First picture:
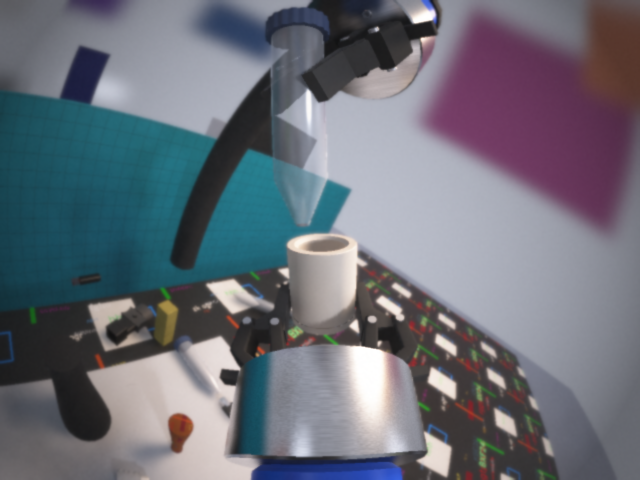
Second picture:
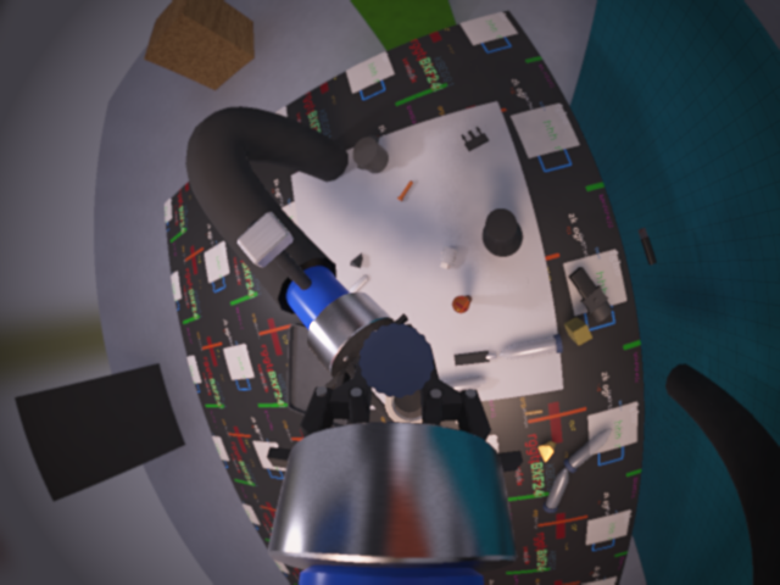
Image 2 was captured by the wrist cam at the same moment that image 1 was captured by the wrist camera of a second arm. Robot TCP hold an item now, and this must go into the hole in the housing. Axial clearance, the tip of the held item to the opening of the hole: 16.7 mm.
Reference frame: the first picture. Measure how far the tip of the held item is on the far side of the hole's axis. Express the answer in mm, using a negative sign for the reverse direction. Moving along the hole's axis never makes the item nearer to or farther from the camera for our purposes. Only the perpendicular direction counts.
-25.3

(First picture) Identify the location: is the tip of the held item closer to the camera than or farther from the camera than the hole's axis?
Closer

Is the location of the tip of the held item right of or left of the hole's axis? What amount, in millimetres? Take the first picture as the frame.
Left, 9.4 mm

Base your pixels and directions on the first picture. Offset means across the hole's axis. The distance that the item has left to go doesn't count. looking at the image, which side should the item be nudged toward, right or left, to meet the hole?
right

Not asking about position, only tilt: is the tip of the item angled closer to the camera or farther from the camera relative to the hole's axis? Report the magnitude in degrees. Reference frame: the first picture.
0 deg
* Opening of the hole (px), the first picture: (321, 242)
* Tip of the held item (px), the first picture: (302, 225)
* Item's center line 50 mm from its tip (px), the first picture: (298, 113)
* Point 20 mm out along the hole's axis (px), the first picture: (321, 208)
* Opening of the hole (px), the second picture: (411, 401)
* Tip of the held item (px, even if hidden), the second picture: (396, 368)
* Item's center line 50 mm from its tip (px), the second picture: (396, 365)
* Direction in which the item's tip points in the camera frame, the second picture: [0.02, 0.27, 0.96]
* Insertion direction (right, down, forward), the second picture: [0.02, 0.27, 0.96]
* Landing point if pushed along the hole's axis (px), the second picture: (396, 369)
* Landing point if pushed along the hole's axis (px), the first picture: (304, 259)
